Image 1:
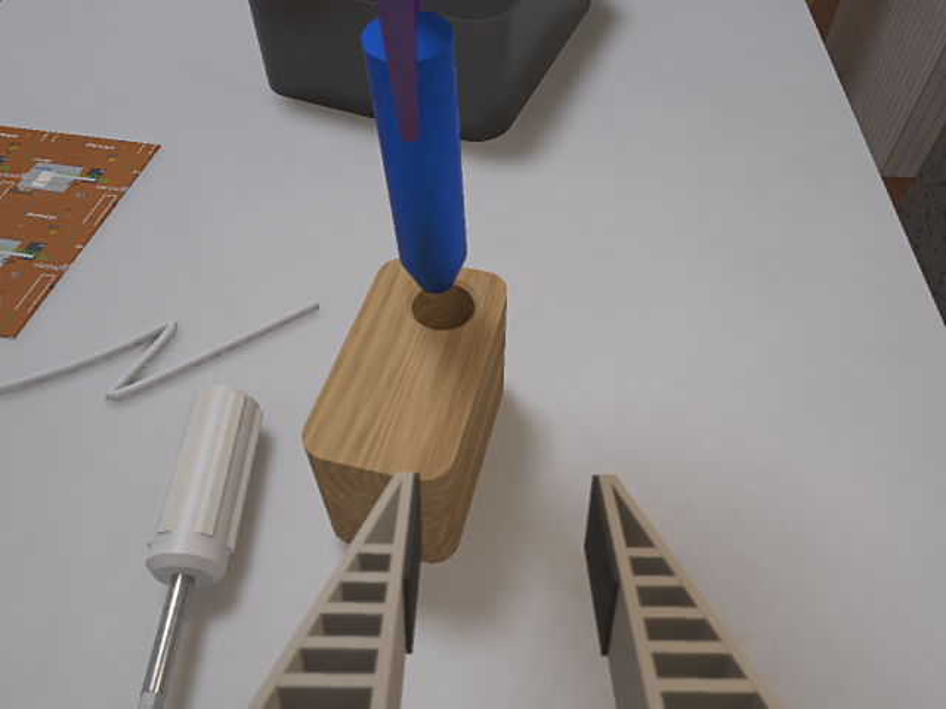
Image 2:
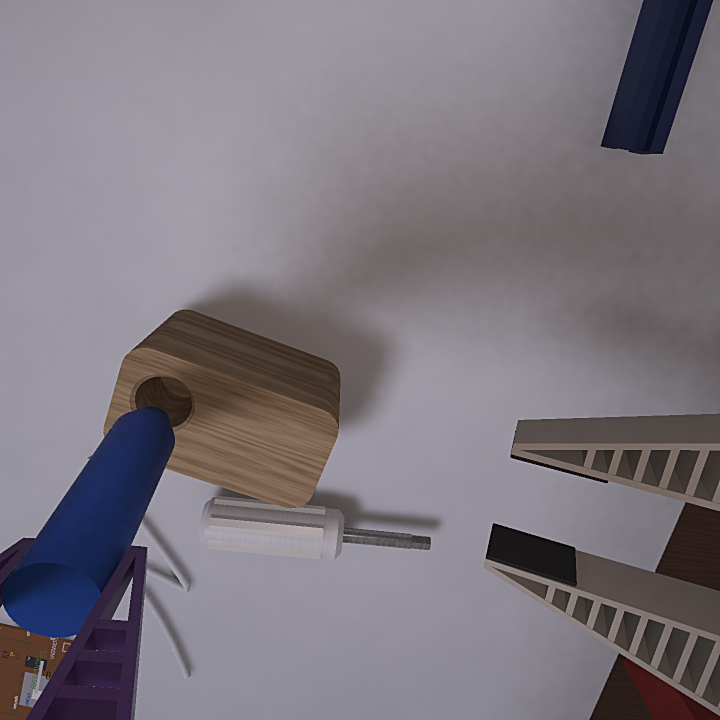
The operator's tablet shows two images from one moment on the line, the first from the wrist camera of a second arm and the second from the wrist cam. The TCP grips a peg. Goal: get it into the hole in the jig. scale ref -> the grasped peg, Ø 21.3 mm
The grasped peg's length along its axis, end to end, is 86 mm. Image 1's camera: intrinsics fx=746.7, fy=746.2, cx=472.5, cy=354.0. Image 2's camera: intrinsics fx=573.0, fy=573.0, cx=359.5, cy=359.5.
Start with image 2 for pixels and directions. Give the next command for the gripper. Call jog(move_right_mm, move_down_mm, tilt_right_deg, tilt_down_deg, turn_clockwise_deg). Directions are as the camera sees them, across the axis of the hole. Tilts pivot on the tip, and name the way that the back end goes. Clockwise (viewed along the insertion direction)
jog(0.2, -1.7, -4, -2, 0)
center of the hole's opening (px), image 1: (443, 303)
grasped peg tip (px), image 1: (436, 279)
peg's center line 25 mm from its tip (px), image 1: (429, 224)
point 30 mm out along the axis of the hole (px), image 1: (439, 236)
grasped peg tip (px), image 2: (152, 421)
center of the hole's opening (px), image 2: (162, 404)
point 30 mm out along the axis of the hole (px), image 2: (134, 440)
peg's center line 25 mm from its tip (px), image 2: (132, 457)
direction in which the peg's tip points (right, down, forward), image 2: [-0.08, -0.36, 0.93]
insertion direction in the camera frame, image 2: [-0.02, -0.33, 0.94]
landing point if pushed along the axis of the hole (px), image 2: (162, 408)
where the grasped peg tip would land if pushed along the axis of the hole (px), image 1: (438, 303)

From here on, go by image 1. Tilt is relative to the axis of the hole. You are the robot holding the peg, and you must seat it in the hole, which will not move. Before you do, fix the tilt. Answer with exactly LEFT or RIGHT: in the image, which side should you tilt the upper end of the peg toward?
RIGHT

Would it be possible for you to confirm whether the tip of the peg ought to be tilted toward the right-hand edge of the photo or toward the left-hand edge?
It ought to be tilted toward the left-hand edge.
